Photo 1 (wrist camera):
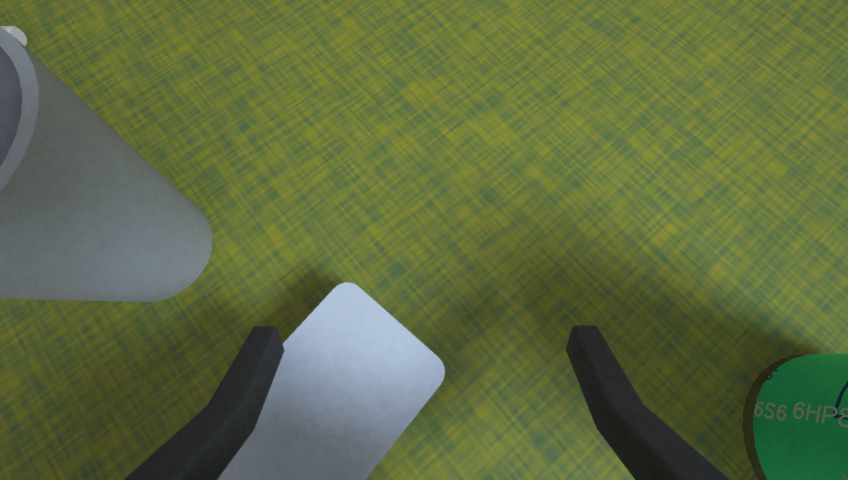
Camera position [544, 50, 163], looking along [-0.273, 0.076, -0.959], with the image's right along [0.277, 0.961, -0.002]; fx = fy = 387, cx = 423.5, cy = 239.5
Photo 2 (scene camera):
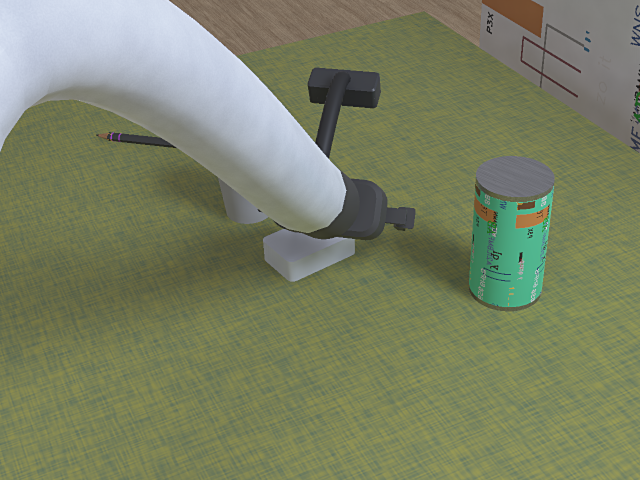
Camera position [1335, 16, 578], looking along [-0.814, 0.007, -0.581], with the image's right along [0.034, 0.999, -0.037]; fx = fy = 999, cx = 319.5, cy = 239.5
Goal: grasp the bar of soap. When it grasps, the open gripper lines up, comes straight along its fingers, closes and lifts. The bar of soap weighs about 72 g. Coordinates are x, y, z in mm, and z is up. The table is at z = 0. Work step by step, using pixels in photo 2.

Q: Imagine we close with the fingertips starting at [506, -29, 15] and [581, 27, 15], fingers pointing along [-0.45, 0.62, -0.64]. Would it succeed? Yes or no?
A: Open fingertips: [268, 218] and [326, 260]
Their height above the table: 15 mm
Way in: clear.
The fingers overlap it by 20 mm from their tips.
Width at the pads: 51 mm
Once gripped, the pads press on it about 5° from head-on.
Weight: about 72 g
Center of mass: [309, 245]
The pads can hold that.
Answer: Yes
